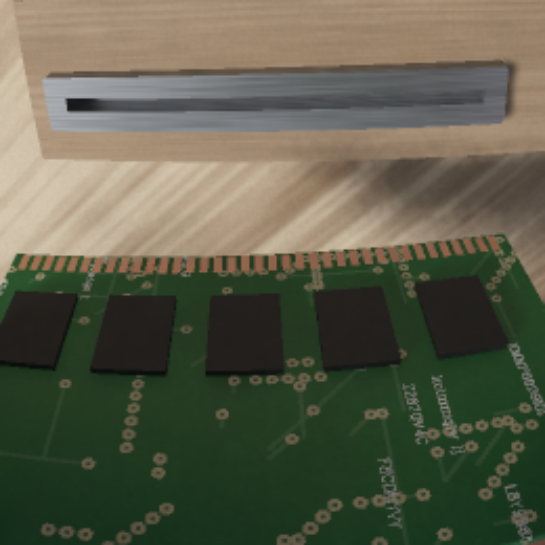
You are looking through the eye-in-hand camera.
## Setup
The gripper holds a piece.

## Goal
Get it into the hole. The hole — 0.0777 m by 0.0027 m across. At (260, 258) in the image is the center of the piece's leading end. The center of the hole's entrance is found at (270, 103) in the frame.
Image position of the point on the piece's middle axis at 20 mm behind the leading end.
(263, 356)

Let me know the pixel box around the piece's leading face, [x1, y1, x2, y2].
[26, 233, 493, 261]

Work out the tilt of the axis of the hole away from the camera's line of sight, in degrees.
24

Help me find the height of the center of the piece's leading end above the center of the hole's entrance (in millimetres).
26.3

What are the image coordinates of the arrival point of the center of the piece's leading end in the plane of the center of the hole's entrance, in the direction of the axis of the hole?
(272, 171)

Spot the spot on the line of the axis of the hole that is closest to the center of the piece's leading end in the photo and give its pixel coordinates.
(258, 179)

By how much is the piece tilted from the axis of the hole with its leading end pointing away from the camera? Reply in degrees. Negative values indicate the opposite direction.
0

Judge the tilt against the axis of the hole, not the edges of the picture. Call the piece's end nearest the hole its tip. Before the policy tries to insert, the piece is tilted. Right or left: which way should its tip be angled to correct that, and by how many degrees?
Right, 6 degrees

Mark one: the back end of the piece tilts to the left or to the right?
right

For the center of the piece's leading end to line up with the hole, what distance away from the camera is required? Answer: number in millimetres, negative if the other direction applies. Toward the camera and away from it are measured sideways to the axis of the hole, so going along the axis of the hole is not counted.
-13.8

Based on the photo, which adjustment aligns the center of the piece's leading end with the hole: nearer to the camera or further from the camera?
nearer

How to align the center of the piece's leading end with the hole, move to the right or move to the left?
left

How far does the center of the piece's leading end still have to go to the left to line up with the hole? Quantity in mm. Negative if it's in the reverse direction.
+2.0

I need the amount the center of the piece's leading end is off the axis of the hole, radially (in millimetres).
13.9
